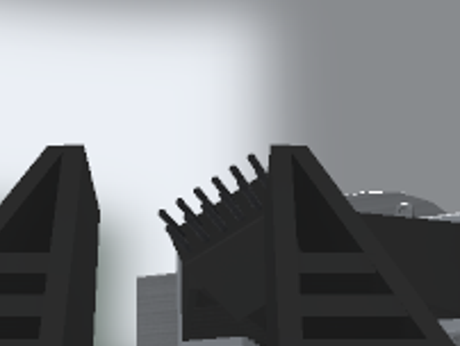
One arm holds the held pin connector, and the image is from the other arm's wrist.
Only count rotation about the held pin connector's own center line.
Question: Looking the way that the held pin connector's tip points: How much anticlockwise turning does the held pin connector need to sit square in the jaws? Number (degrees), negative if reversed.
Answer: +28
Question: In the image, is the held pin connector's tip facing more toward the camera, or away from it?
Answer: toward
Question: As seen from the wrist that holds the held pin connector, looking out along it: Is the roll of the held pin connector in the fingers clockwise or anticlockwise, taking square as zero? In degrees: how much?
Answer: 28° clockwise
